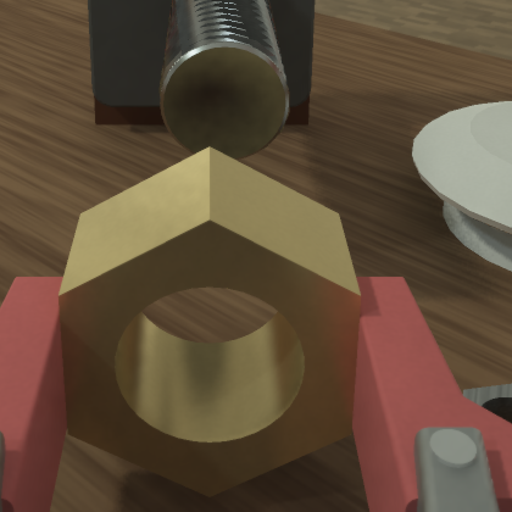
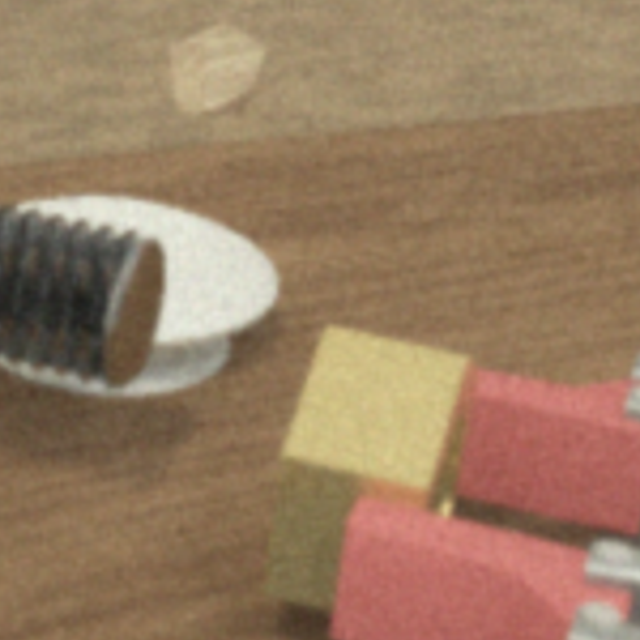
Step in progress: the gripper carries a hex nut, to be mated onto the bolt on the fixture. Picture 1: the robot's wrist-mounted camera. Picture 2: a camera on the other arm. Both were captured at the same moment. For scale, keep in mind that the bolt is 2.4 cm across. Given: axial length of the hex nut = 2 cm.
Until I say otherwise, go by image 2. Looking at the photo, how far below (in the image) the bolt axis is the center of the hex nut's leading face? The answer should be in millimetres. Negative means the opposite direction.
16

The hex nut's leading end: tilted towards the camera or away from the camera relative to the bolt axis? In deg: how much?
0°

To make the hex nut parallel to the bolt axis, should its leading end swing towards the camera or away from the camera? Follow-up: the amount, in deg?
0°

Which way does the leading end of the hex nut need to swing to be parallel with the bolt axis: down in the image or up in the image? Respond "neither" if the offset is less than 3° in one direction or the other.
neither

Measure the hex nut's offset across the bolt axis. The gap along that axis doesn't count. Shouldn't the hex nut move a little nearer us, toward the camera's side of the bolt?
Yes

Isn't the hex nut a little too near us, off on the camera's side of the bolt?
No
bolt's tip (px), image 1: (224, 104)
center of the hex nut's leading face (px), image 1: (209, 276)
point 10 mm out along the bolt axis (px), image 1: (225, 128)
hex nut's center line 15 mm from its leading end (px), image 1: (209, 340)
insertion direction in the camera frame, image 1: [0.00, -0.33, 0.94]
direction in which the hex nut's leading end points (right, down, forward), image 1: [0.00, -0.33, 0.94]
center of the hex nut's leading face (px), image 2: (307, 462)
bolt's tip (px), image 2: (141, 313)
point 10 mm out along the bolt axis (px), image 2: (206, 328)
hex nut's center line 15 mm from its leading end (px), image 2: (407, 486)
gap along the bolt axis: 28 mm
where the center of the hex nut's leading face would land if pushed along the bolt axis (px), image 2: (126, 419)
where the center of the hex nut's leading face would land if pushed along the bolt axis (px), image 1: (209, 186)
